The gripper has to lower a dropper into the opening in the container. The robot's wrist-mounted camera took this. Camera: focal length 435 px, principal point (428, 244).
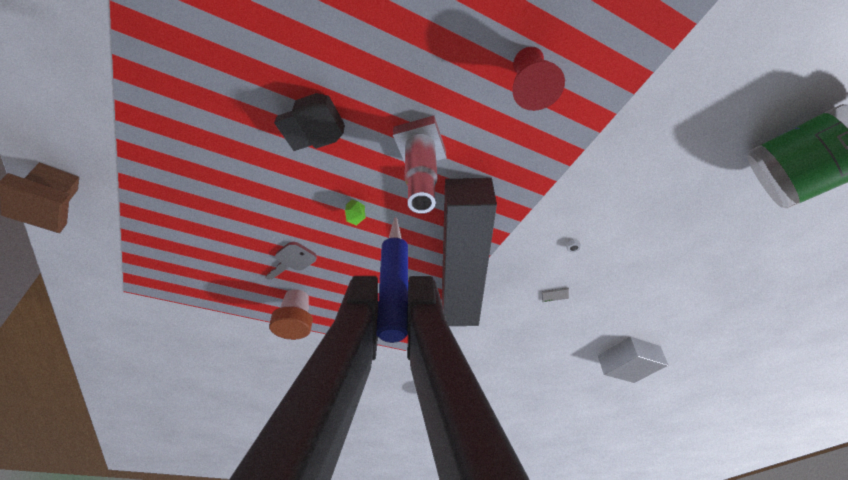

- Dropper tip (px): (395, 218)
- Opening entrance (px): (421, 203)
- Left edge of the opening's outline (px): (411, 203)
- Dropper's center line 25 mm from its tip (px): (394, 263)
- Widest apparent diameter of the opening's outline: 21 px
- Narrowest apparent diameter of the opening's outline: 15 px
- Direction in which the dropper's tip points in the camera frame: [-0.03, -0.74, 0.67]
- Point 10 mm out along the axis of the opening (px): (421, 216)
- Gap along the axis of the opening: 37.4 mm
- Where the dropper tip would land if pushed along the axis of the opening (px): (397, 164)
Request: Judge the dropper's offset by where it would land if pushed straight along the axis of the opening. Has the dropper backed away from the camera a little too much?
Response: No
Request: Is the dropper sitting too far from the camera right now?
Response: No
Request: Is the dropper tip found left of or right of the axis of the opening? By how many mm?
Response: 12.2 mm left
